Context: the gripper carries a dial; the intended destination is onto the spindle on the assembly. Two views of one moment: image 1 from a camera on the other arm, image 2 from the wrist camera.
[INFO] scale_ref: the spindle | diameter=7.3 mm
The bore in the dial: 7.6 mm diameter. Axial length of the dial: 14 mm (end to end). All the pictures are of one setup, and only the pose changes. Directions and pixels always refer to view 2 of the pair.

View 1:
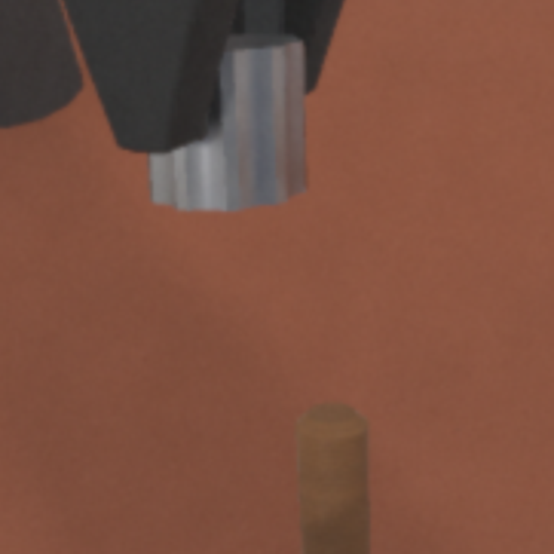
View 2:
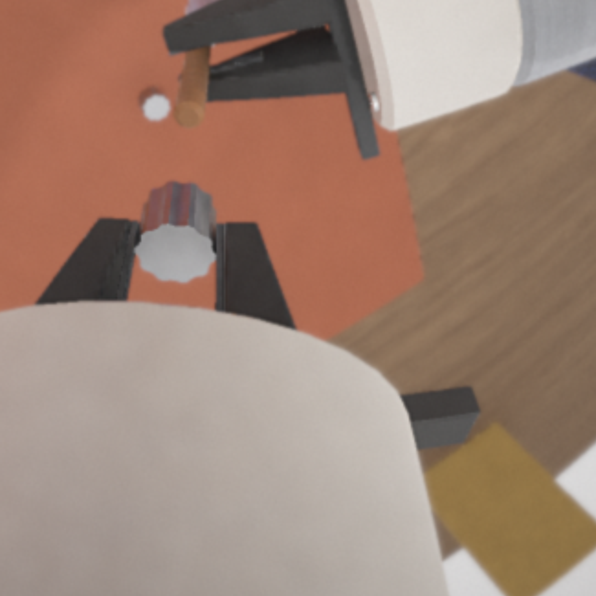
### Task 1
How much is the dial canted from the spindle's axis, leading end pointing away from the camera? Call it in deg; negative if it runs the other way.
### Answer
0

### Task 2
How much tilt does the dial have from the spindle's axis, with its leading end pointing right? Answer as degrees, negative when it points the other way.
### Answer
-1

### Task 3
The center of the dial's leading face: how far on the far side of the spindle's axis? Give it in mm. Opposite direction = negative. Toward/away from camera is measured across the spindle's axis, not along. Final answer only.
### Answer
10

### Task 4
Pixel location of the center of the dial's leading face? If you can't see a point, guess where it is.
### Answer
[179, 210]

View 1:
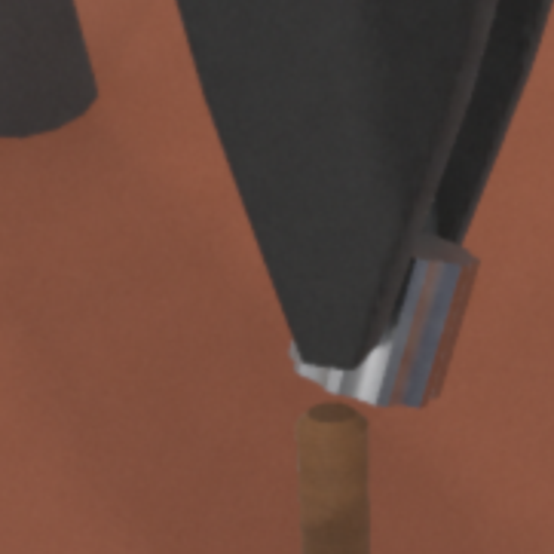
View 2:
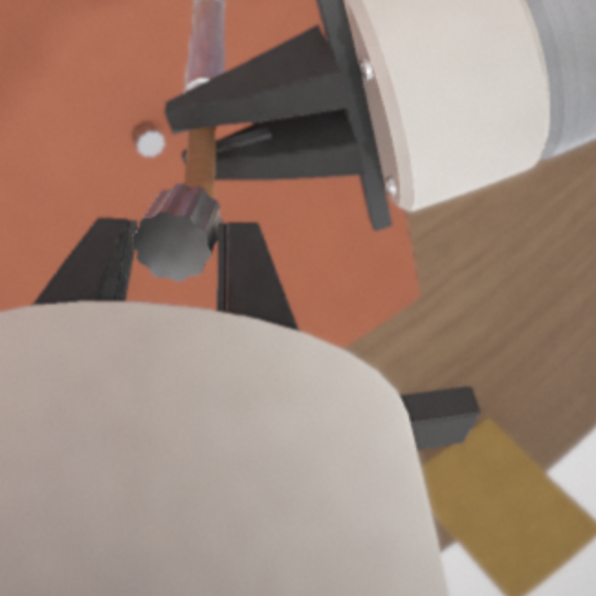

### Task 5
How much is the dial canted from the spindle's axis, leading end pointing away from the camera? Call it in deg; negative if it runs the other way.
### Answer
13

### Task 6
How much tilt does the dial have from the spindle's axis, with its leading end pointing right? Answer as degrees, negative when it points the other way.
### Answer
10

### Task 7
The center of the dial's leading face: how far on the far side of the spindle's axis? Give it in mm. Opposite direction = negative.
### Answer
-3

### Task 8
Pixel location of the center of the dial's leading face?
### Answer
[186, 216]

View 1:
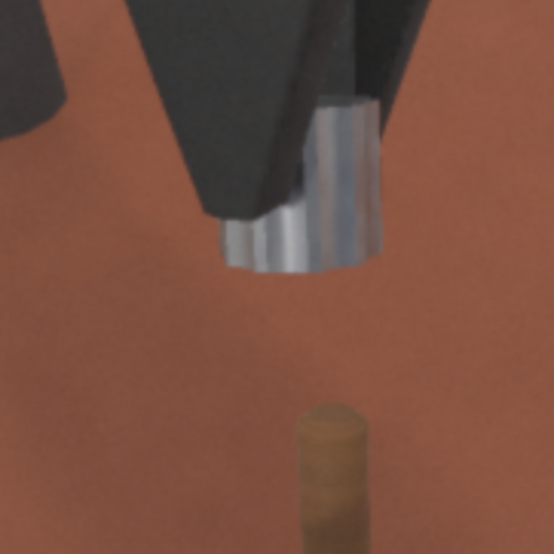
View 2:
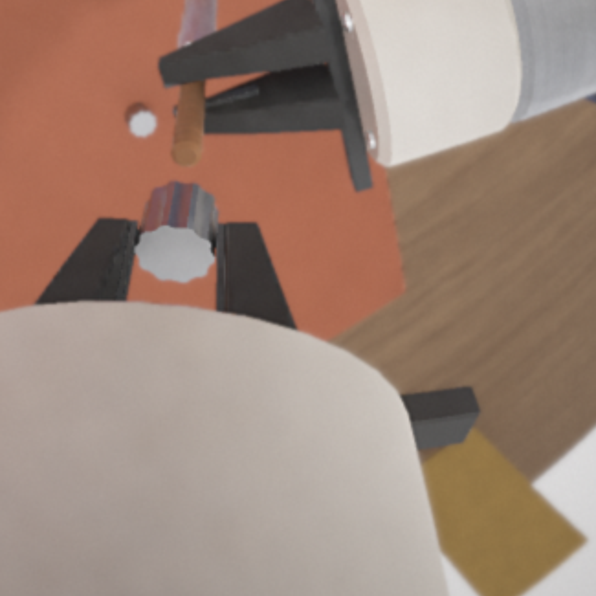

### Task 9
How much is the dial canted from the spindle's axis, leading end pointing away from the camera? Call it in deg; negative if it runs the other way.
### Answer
-2

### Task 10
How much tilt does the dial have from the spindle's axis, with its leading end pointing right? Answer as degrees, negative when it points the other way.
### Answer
2

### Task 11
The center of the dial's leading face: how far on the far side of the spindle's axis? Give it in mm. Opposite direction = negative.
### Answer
3

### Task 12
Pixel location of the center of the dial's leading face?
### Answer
[181, 209]

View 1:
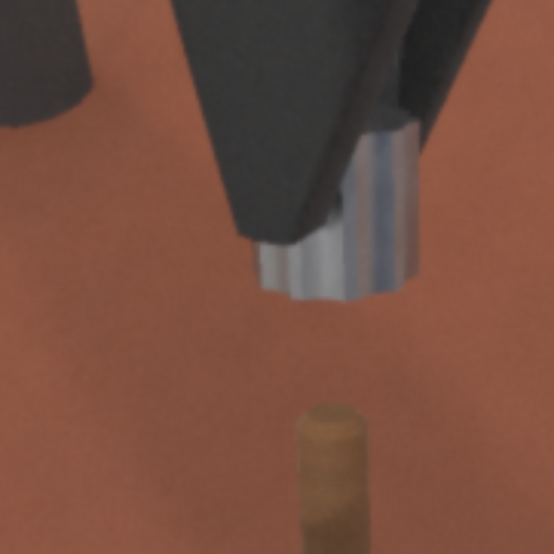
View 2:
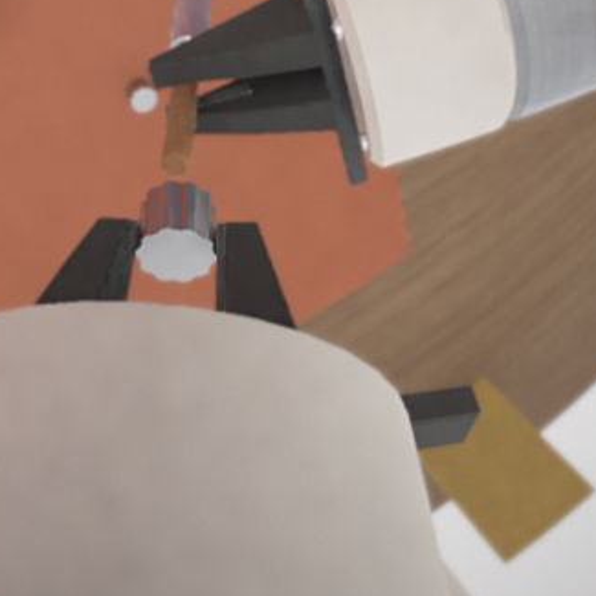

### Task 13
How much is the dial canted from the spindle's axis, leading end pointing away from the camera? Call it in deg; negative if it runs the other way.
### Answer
1

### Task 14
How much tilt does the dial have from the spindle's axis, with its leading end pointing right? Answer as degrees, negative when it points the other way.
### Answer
-2

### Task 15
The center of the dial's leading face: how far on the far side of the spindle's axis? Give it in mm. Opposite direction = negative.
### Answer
-2

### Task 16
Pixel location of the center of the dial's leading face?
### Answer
[178, 208]

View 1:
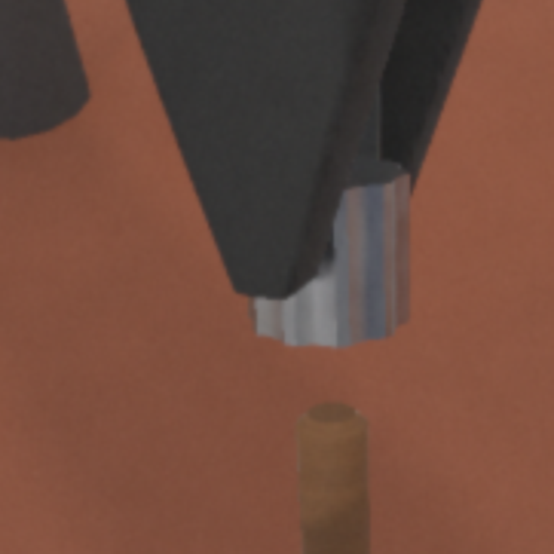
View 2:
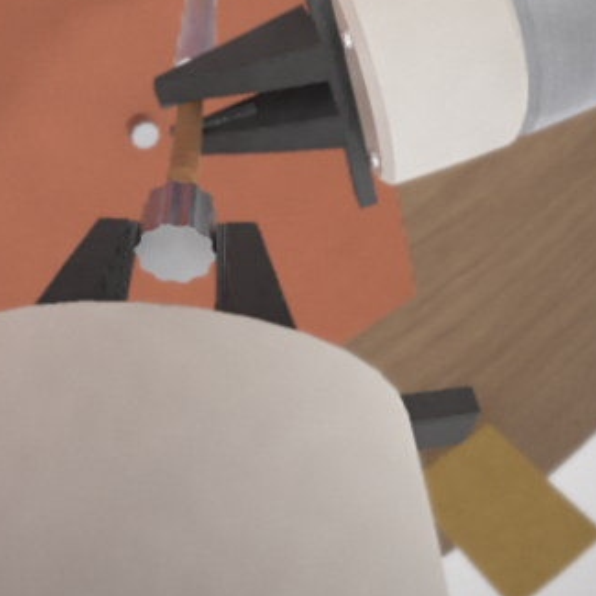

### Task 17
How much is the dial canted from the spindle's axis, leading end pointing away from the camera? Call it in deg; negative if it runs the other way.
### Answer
0

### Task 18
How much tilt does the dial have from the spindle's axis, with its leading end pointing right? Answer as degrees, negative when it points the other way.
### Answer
0

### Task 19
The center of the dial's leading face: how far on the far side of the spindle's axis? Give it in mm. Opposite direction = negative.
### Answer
0

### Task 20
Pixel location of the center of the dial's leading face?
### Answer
[179, 210]
